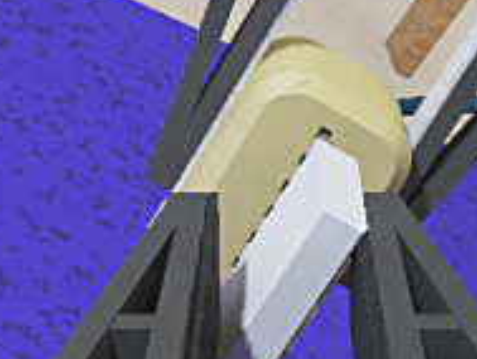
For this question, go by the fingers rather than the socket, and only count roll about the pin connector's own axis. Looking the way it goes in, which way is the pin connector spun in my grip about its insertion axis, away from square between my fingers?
Clockwise
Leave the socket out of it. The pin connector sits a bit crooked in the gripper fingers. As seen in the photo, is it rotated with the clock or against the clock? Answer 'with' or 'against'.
with
